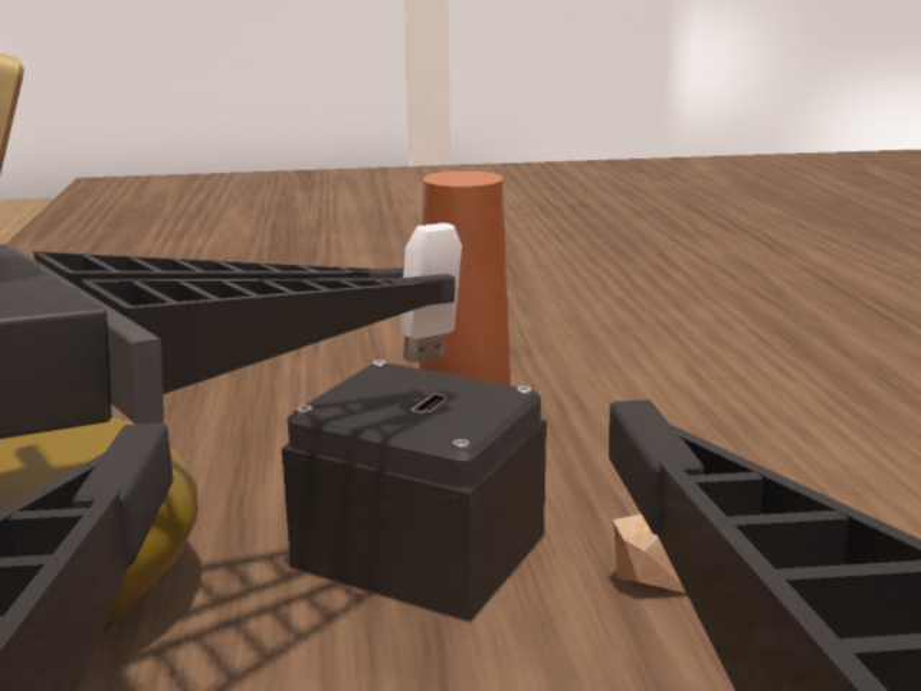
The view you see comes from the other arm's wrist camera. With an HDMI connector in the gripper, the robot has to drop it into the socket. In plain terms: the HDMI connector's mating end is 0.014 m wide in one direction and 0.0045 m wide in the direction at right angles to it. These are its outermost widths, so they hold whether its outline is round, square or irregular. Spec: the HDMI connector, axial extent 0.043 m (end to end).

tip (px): (424, 357)
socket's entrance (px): (430, 403)
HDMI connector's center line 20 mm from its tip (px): (429, 299)
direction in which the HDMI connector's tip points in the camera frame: [-0.09, 0.92, 0.39]
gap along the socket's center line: 17.4 mm
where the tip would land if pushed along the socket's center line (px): (426, 406)

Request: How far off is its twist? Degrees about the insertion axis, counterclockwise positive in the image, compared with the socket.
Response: -27

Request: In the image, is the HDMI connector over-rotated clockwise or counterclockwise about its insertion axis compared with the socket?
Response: clockwise

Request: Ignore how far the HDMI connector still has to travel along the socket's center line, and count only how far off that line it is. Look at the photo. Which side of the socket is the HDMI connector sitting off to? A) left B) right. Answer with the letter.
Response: A

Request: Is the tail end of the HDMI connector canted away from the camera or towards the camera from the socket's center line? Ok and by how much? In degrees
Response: 3 deg towards

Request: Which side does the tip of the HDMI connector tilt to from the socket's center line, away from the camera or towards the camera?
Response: away

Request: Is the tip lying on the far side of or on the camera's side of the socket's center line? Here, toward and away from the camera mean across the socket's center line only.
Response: camera's side
